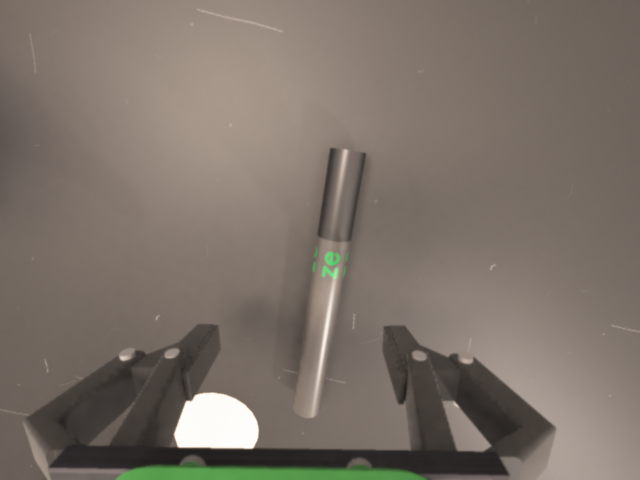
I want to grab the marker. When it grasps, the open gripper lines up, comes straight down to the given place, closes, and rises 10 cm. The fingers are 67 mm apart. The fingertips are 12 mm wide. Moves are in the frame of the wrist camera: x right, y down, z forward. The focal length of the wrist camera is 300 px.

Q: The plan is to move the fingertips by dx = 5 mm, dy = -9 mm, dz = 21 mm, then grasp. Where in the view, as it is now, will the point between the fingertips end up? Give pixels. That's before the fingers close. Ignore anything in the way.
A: (314, 303)

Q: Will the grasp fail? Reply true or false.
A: true
